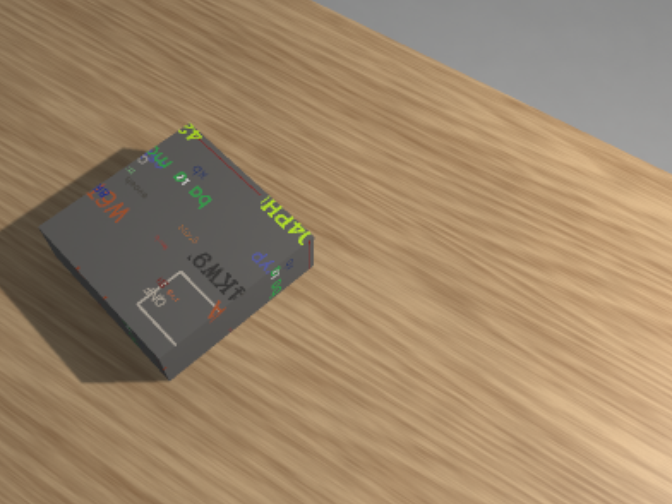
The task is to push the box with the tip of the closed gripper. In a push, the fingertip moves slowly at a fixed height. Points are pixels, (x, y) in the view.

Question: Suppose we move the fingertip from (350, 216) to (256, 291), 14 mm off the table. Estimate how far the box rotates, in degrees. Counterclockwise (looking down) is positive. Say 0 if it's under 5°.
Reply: -28
